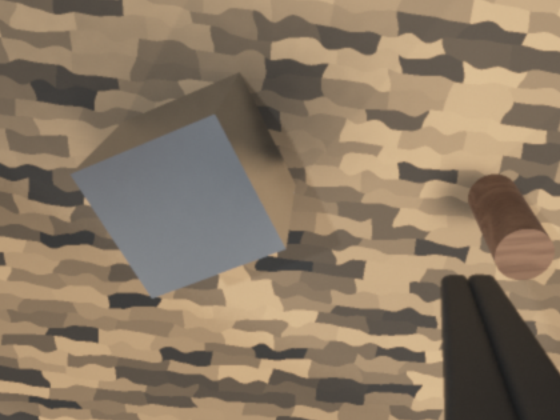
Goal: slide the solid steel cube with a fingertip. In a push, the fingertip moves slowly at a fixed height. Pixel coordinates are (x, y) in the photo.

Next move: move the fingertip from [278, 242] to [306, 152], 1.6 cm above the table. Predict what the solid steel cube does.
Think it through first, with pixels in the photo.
In the photo, it goes mostly up.
The center of mass is at [197, 180]. Projected to the push's height, it's at [204, 167].
The push's line passes right of the center of mass.
Pushing up, right of the center of mass, turns it counterclockwise.
Answer: It slides, and turns counterclockwise by about 30° (seen from above).
